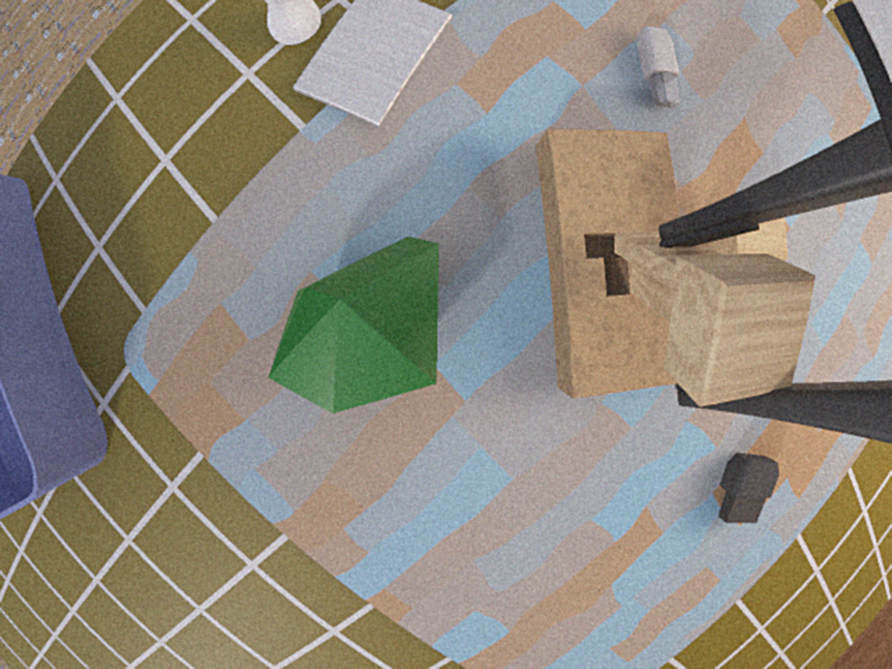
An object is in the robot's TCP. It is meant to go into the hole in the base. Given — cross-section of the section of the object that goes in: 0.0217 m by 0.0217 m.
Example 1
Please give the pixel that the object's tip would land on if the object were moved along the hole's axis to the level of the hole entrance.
[624, 263]
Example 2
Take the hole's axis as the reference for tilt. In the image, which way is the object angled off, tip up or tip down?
Tip up
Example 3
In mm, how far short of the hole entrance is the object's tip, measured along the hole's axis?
15.0 mm
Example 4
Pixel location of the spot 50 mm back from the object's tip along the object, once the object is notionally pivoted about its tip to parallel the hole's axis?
[724, 252]
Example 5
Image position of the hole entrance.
[616, 264]
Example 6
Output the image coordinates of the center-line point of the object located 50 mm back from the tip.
[721, 312]
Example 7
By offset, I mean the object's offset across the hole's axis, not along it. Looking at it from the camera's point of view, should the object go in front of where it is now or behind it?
front
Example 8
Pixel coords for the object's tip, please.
[641, 261]
